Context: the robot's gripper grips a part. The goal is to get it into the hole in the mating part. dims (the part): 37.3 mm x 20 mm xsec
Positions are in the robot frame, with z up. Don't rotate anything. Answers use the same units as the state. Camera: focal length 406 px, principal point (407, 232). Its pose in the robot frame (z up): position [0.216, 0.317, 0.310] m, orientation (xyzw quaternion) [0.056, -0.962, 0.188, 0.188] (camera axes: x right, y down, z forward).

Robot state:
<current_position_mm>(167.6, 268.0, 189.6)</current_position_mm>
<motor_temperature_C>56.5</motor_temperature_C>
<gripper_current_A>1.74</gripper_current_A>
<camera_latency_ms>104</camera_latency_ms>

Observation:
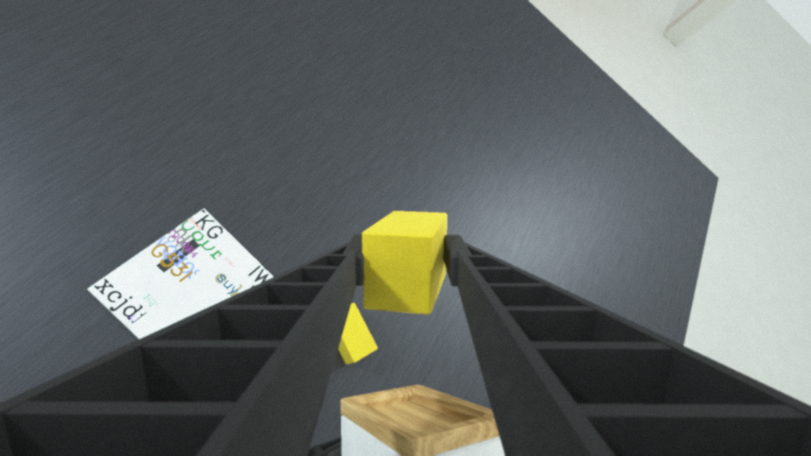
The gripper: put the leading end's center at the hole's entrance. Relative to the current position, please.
(-6.5, 35.1, -7.3)
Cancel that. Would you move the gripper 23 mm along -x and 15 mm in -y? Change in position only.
(-23.0, -15.0, 0.0)
